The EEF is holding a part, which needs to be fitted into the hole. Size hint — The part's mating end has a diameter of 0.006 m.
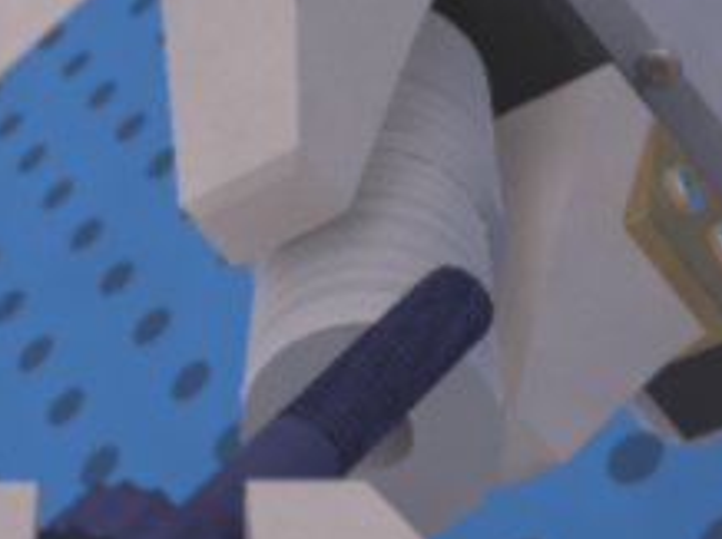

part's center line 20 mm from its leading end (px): (312, 444)
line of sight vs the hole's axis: 37°
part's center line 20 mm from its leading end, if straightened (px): (470, 479)
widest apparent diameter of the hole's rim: 87 px
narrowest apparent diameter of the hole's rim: 71 px
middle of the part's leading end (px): (459, 300)
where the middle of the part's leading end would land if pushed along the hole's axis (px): (457, 271)
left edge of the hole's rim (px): (328, 434)
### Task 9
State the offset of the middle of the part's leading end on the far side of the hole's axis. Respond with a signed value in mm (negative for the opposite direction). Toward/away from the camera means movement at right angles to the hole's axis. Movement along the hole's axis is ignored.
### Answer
-14.6
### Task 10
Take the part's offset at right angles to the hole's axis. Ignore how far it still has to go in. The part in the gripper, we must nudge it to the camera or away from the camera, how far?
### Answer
Away from the camera, 14.6 mm.
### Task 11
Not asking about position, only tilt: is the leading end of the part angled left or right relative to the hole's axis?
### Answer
right
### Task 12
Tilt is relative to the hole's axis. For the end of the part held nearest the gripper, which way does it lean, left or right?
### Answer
left
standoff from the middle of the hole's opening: 3.8 mm
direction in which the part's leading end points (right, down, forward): [0.60, -0.28, 0.75]
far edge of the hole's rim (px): (372, 470)
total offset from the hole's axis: 16.1 mm
